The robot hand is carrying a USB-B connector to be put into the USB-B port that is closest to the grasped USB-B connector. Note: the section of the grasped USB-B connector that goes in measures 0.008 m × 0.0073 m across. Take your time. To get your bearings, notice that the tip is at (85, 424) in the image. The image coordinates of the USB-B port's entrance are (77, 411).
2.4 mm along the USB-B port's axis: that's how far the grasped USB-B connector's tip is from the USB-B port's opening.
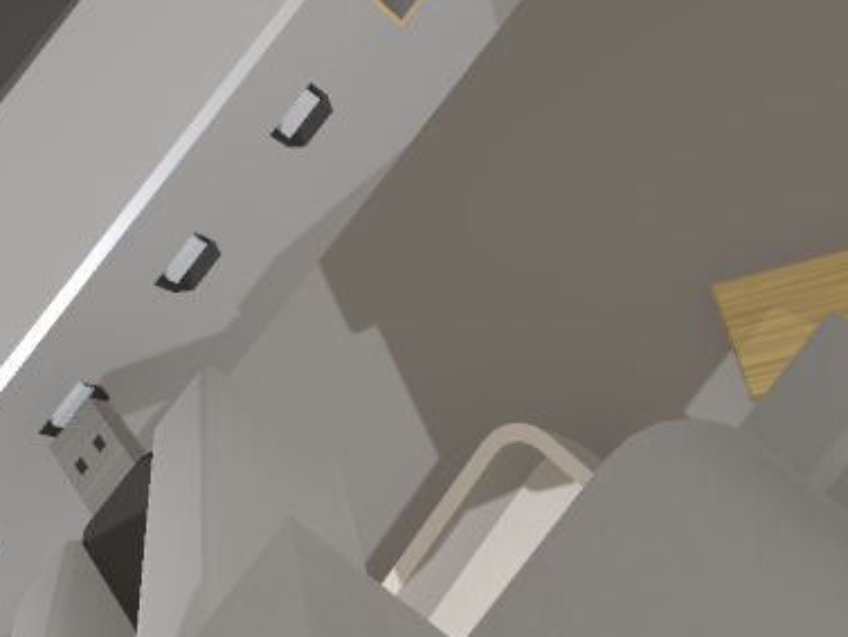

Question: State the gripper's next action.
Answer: It's lined up and straight, so push it straight in.
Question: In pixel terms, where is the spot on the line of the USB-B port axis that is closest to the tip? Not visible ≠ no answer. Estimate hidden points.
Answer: (86, 424)
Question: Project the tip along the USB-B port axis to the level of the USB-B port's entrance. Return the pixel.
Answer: (76, 411)
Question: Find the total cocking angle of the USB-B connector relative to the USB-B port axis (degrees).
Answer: 0.4
